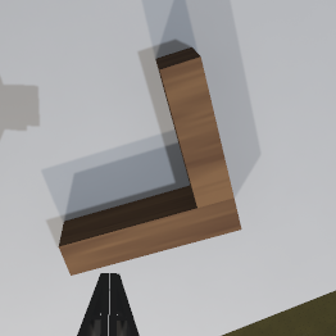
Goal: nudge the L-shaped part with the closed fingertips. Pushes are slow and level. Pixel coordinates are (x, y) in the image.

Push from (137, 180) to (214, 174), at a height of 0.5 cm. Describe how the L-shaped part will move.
It slides along with almost no turn.
